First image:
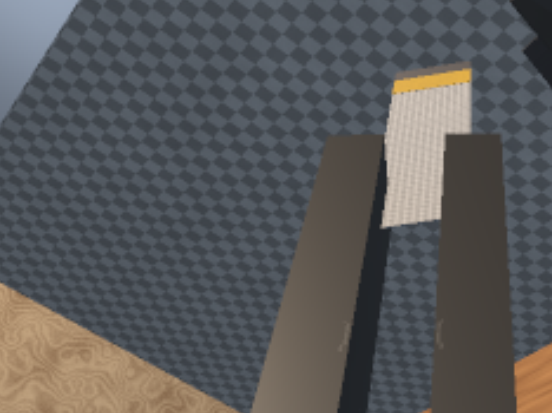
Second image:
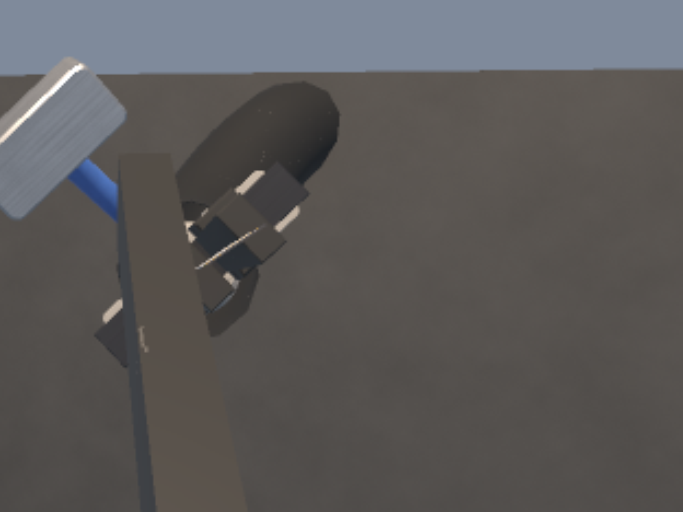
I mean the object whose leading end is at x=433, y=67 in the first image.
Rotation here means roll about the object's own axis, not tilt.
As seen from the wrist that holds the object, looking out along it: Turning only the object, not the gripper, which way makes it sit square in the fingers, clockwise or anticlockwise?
clockwise
